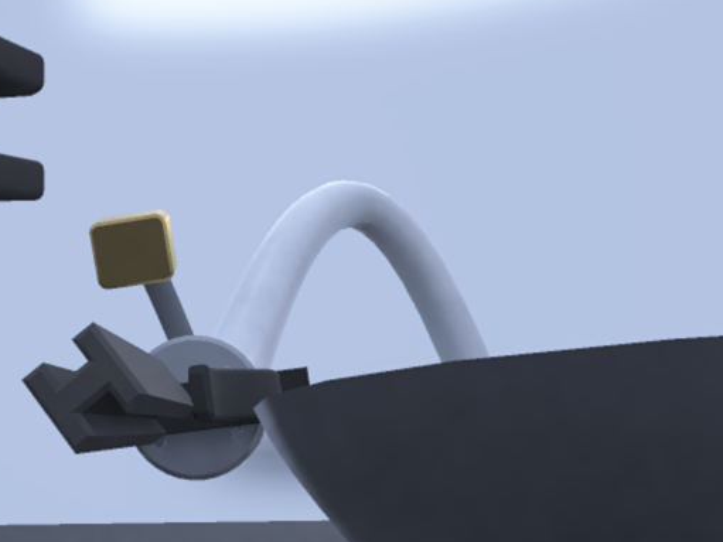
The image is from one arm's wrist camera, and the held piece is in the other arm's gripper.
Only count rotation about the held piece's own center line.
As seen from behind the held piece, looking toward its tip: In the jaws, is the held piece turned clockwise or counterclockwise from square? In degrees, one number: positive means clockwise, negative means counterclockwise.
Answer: 31.4
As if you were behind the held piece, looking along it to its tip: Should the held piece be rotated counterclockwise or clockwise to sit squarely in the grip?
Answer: Counterclockwise
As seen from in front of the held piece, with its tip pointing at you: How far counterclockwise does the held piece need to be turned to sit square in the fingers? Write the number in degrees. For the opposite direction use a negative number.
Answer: -31.4
